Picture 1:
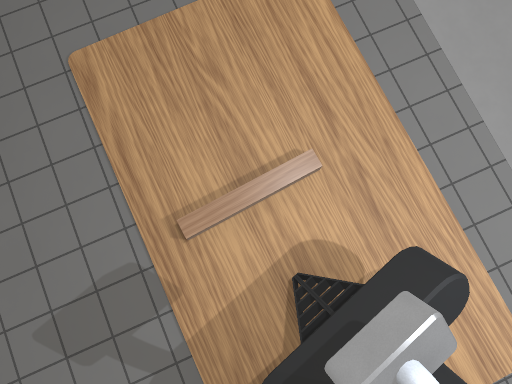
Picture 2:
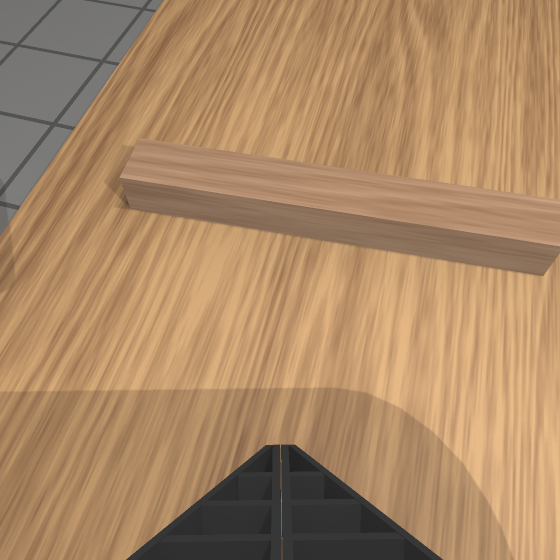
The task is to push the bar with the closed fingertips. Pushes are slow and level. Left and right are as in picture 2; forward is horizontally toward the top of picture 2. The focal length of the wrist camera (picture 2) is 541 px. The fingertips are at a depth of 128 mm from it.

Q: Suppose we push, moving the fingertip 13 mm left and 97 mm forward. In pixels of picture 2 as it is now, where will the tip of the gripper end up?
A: [240, 165]

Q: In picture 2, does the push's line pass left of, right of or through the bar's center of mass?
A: Left of it

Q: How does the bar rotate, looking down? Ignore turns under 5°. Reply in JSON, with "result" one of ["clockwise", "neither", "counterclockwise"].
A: {"result": "clockwise"}
